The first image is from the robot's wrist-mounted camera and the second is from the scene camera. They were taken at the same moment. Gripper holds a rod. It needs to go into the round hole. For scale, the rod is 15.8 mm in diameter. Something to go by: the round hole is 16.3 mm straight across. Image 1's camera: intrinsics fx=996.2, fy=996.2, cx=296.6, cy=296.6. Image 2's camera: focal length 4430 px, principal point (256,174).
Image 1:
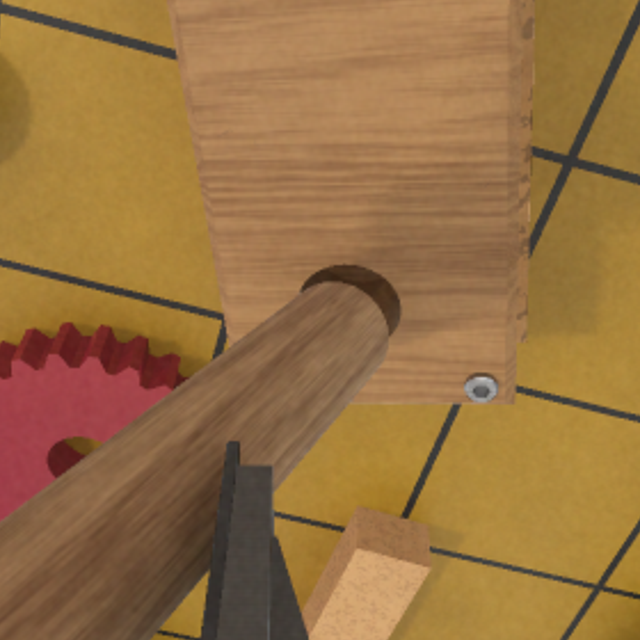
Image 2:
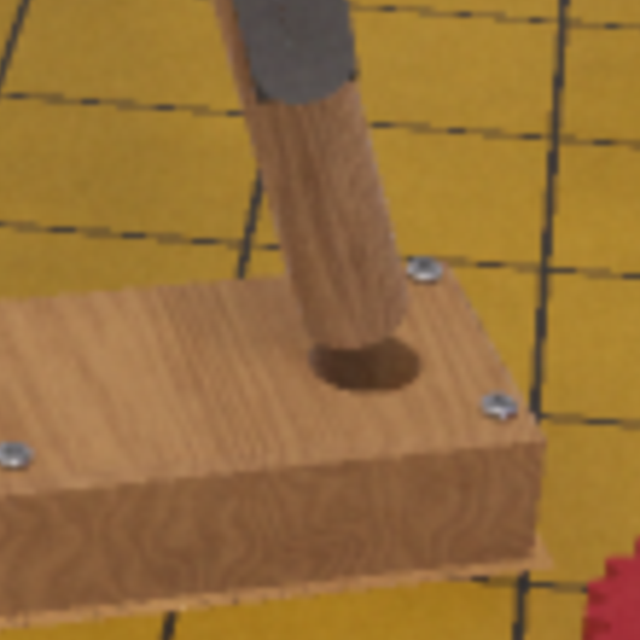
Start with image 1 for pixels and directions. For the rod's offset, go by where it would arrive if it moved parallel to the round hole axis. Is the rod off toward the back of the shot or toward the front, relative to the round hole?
Toward the front
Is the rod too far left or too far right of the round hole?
left
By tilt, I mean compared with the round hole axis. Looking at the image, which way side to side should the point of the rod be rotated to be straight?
Left
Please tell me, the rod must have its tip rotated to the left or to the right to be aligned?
To the left.
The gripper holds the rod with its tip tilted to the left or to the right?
The tip is tilted to the right.
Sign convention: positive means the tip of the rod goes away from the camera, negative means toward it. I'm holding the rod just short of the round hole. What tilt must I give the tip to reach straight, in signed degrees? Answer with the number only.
-15
